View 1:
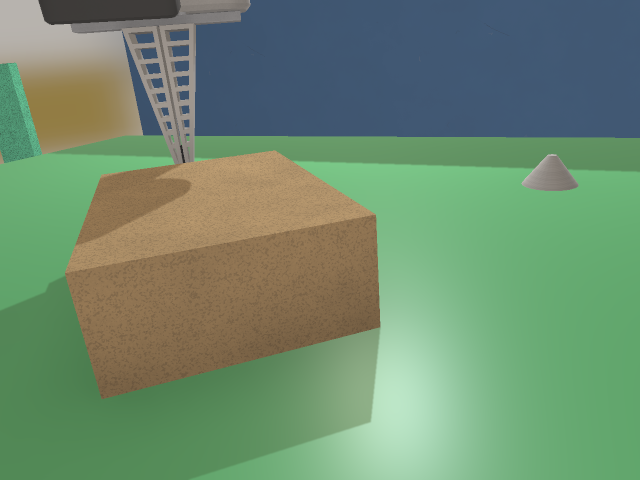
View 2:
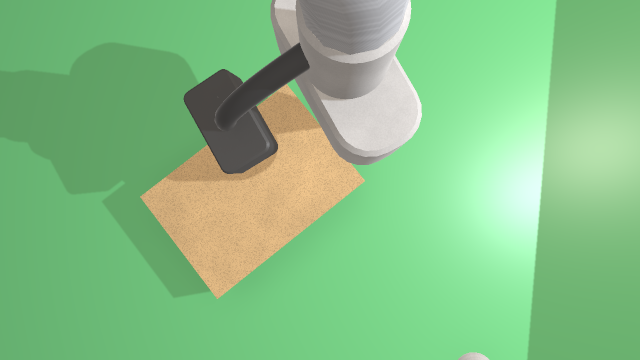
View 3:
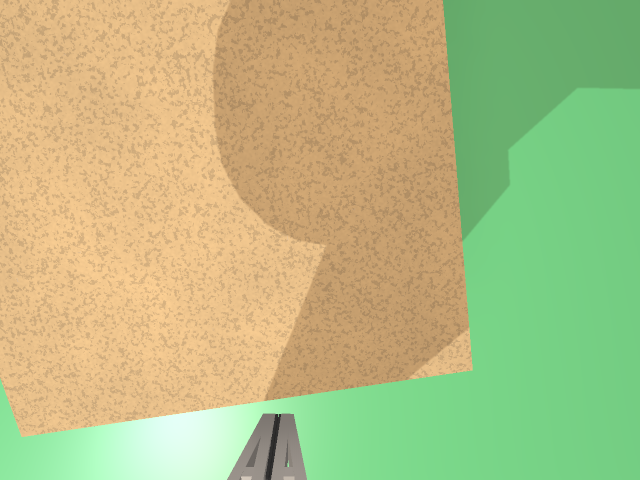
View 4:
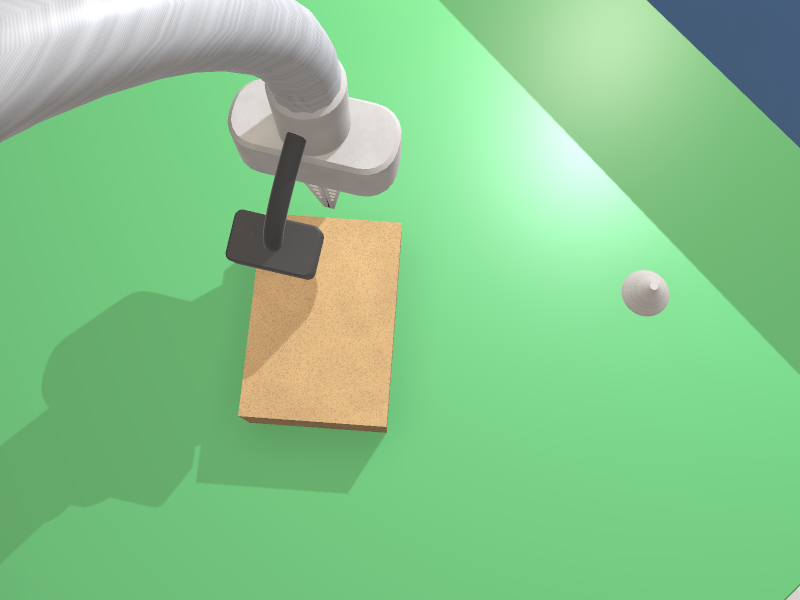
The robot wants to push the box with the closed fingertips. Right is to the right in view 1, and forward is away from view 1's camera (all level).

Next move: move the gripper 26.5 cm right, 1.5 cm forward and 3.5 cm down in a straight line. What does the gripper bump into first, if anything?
The box
